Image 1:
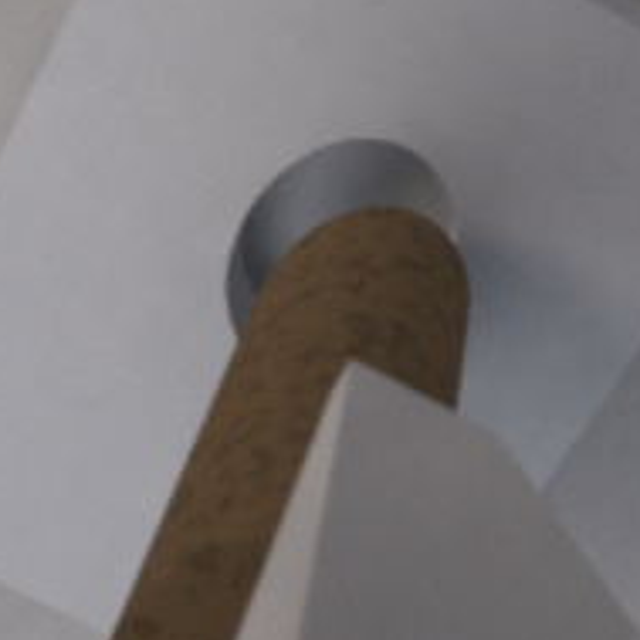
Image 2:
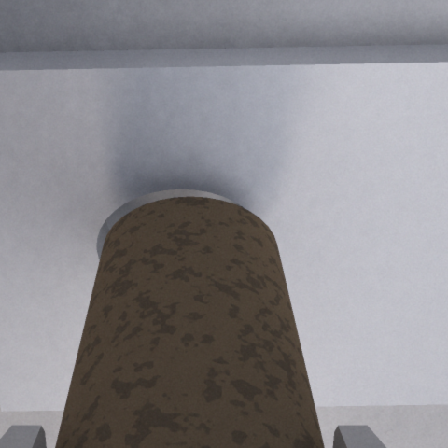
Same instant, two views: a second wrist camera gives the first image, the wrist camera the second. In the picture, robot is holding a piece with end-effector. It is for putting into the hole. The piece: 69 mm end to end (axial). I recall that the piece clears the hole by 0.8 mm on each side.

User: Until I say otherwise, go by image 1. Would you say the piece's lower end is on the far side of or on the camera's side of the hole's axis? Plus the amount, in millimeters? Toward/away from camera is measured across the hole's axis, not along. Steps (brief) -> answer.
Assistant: Image 1: leading end at (355, 330), hole at (339, 265)
Image 2: leading end at (190, 254), hole at (180, 247)
Let g be the gap along the axis, d the offset away from image 1's camera, and s the offset to the right in image 1
s ≈ 3.0 mm
In image 1 it looks 6.4 mm out along the axis: 0.39 g + 0.92 d - 0.02 s = 6.4
In image 2 it looks 1.1 mm out along the axis: 0.48 g - 0.32 d - 0.82 s = 1.1
Solving: g = 9.4 mm, d = 3.0 mm
Answer: 3.0 mm to the far side

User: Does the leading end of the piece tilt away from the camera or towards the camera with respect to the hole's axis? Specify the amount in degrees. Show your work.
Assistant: If it were straight, the piece would be seen about 25° from end-on
It's seen about 24° from end-on
Its rear end leans 25 - 24 = 1° towards the camera, so its leading end points away from the camera
Answer: 1° away

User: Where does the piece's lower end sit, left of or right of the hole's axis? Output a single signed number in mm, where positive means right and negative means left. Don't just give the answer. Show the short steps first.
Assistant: Leading end at (355, 330), hole at (339, 265)
Gap along the axis ≈ 9.6 mm
Pushed straight in, it lands at (361, 294)
Its miss has a component of 27.0 px right
Scale that way ≈ 8.9 px/mm
Offset = 27.0 / 8.9 = 3.0 mm
Answer: 3.0

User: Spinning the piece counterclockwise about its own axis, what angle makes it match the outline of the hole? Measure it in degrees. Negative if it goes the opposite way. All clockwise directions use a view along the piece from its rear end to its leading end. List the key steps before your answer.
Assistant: Across its leading end, its midline runs from (267, 278) to (443, 380)
Matched to the hole, that would run from (266, 280) to (444, 379)
So it's rolled about 1° clockwise
Answer: 1
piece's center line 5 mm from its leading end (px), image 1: (350, 348)
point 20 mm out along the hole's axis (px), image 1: (323, 340)
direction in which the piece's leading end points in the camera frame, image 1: [0.13, -0.38, 0.92]
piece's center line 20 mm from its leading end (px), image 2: (190, 327)
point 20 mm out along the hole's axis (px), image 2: (179, 307)
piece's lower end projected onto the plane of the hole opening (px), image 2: (190, 229)

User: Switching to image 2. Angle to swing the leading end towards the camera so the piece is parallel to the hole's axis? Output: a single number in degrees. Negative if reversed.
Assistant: -3

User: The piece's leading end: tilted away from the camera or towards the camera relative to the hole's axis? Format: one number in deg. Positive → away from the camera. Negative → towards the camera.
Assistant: -3
